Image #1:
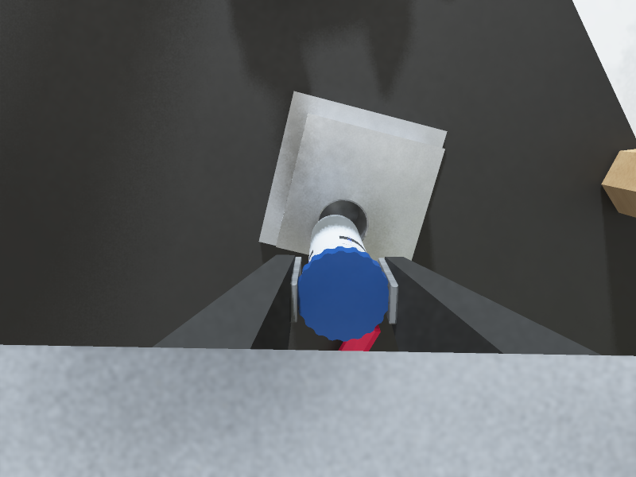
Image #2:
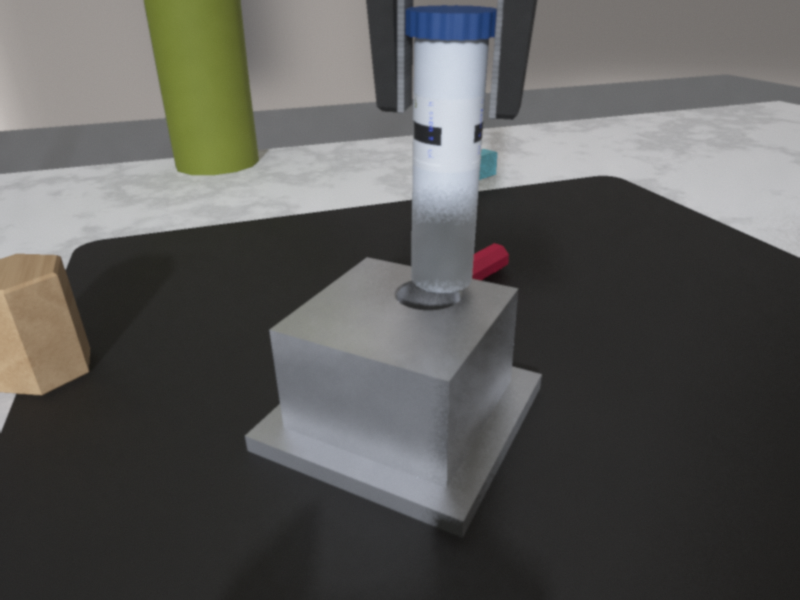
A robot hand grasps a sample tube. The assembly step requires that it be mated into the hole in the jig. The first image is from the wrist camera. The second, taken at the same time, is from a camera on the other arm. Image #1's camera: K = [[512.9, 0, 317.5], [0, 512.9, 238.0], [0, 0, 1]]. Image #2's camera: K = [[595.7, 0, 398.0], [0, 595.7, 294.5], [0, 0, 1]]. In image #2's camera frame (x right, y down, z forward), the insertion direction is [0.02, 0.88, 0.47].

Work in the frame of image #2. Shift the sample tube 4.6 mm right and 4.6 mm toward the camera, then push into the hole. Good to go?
No. That move goes the wrong way. Shift the sample tube 4.6 mm left and 4.6 mm toward the camera. Then guide it straight in.

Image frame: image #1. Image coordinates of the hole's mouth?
(342, 225)

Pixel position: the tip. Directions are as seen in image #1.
(334, 238)

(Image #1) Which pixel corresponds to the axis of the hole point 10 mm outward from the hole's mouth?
(344, 229)

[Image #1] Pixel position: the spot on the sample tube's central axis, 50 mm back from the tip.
(338, 265)

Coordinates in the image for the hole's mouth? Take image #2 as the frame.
(428, 293)

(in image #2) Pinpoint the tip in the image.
(441, 280)

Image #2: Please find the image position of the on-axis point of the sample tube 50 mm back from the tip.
(447, 140)

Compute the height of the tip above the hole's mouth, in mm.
3.1 mm

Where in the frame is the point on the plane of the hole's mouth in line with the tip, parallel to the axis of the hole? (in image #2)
(441, 287)

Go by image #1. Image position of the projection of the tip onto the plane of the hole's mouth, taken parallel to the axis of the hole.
(334, 236)
